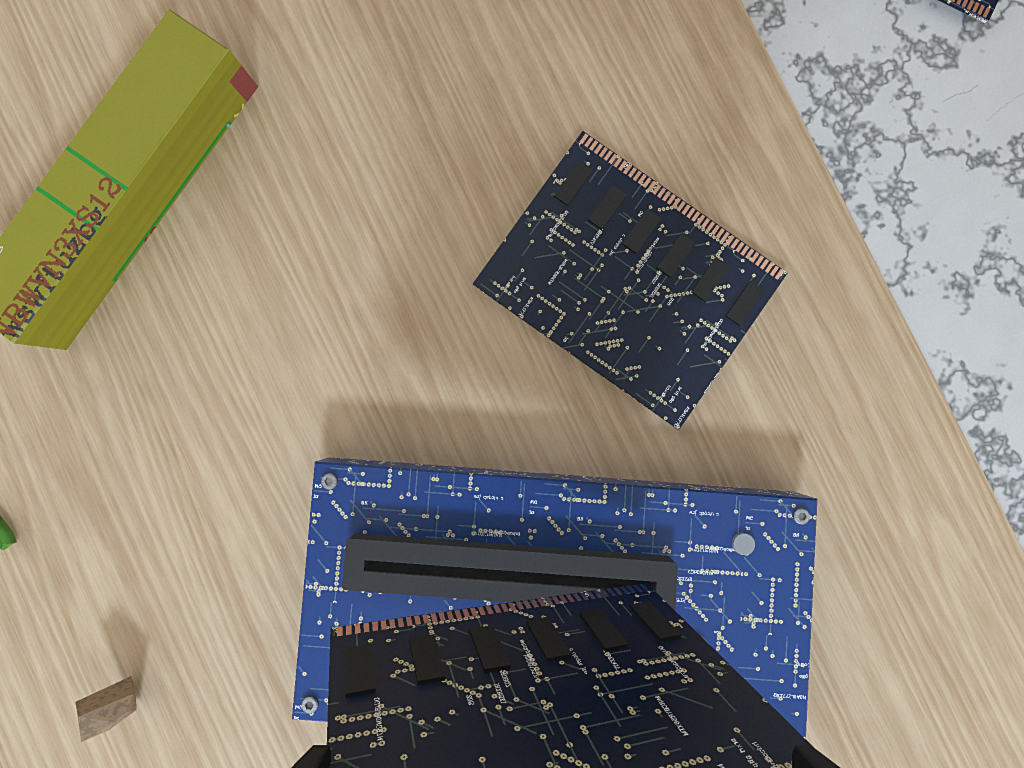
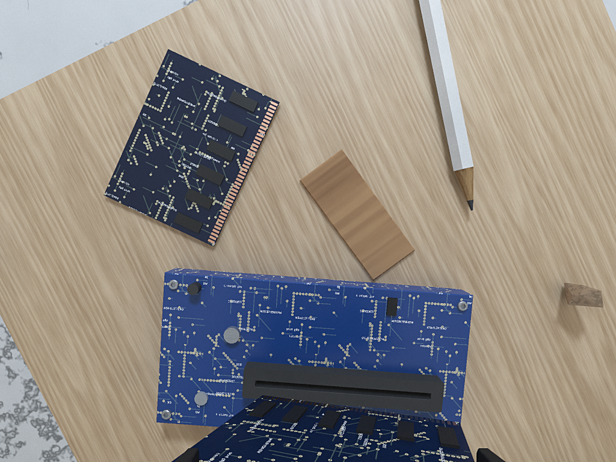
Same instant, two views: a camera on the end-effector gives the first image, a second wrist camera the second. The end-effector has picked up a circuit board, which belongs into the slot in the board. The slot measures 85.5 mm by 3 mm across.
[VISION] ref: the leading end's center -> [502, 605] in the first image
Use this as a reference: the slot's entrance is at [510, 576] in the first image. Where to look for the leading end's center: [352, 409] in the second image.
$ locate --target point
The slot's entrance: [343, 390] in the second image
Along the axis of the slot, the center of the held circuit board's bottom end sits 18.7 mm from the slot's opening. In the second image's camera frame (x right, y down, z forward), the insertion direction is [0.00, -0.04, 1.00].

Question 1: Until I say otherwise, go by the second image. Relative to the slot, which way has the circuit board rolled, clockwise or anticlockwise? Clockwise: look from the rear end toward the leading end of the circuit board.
Anticlockwise
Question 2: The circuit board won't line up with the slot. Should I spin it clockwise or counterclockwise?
Spin it 4° clockwise.
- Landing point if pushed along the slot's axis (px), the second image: [347, 386]
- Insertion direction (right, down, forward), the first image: [0.00, 0.04, 1.00]
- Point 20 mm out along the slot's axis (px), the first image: [510, 600]
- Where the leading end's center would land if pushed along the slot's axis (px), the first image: [502, 582]
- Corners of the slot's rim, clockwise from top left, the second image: [256, 380], [429, 393], [429, 399], [256, 386]
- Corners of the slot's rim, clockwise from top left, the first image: [366, 560], [654, 581], [653, 592], [365, 571]
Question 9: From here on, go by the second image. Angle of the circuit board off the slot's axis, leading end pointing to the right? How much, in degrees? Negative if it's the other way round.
14
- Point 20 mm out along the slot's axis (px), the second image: [347, 415]
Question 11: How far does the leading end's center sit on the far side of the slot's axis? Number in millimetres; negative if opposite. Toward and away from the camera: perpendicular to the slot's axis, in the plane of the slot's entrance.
-1.2
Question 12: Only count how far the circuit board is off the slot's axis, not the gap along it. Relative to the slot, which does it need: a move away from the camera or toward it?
away
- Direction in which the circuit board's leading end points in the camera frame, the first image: [-0.29, -0.17, 0.94]
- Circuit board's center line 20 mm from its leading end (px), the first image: [526, 655]
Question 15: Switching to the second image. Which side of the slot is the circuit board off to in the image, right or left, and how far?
Right, 2.5 mm
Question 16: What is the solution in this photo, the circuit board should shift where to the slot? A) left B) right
A
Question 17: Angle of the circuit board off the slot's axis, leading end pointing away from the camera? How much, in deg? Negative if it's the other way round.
16
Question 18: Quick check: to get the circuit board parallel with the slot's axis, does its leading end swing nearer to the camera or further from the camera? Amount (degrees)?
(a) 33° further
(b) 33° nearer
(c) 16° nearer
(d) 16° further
c
